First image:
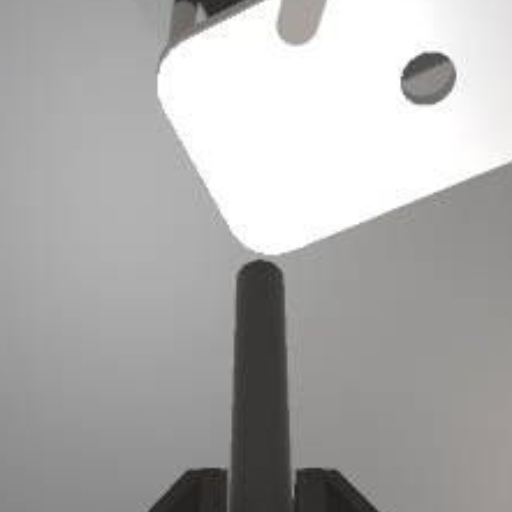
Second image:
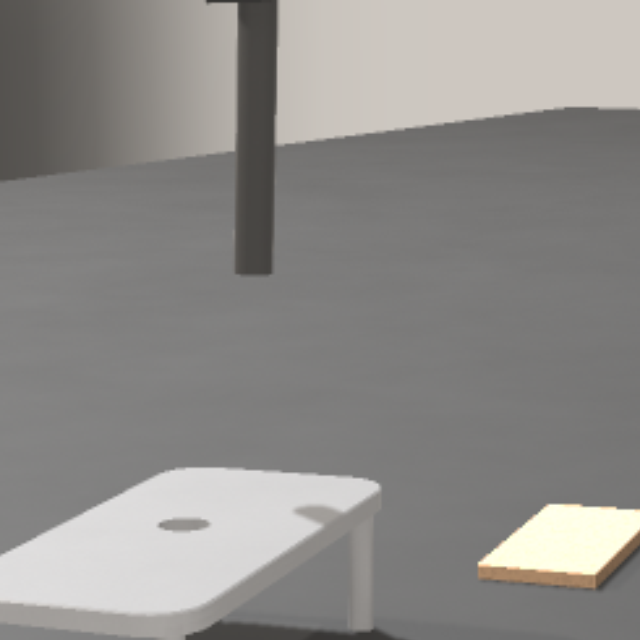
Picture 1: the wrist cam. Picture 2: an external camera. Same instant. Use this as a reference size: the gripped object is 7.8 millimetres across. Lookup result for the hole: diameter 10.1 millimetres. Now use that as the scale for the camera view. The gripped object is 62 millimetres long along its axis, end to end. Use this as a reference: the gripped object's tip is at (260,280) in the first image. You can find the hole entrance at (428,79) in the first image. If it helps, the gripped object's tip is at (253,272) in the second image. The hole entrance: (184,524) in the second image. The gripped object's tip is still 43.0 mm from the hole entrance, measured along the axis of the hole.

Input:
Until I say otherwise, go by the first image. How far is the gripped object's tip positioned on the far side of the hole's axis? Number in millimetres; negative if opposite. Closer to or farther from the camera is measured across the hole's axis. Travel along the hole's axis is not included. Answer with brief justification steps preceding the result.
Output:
The first image: tip at (260,280), hole at (428,79)
The second image: tip at (253,272), hole at (184,524)
Let g be the gap along the axis, d the offset away from the first image's camera, and s the offset to the right in the first image
s ≈ -33.6 mm
In the first image it looks 18.4 mm out along the axis: 0.44 g + 0.88 d + 0.18 s = 18.4
In the second image it looks 49.2 mm out along the axis: 0.97 g + 0.15 d - 0.2 s = 49.2
Solving: g = 42.8 mm, d = 6.4 mm
So: 6.4
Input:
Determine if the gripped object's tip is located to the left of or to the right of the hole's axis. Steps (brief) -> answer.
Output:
Tip at (260,280), hole at (428,79)
Gap along the axis ≈ 43.0 mm
Pushed straight in, it lands at (256,151)
Its miss has a component of 181.6 px to the left
Scale that way ≈ 5.4 px/mm
Offset = 181.6 / 5.4 = 33.6 mm
So: left
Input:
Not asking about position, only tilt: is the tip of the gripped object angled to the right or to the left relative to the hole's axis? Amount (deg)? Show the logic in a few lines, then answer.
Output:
Tip at (260,280)
30 mm back along its center line: (260,400)
If it were straight, that would be at (263,406)
The difference has a component of 1.3 px to the left
At about 7.17 px/mm, that's 1.3 / 7.17 = 0.2 mm
Its back end leans asin(0.2 / 30) = 0° that way
So: 0°
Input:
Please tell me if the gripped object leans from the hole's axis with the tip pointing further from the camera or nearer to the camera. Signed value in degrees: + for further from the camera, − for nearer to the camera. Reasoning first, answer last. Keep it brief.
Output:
If it were straight, the gripped object would be seen about 35° from end-on
It's seen about 33° from end-on
Its back end leans 35 - 33 = 2° nearer to the camera, so its tip points further from the camera
So: 2
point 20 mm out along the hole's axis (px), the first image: (445,130)
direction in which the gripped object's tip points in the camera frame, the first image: [0.02, -0.68, 0.73]
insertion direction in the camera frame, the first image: [0.01, -0.71, 0.71]
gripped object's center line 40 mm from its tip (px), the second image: (256,64)
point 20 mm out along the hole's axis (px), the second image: (180,421)
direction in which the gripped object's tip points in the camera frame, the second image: [-0.01, 0.95, 0.32]
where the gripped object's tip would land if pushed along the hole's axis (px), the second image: (258,484)
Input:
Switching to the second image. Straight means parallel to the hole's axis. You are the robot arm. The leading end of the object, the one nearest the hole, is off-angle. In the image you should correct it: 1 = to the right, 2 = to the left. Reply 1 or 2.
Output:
1
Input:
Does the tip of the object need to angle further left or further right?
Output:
Further right
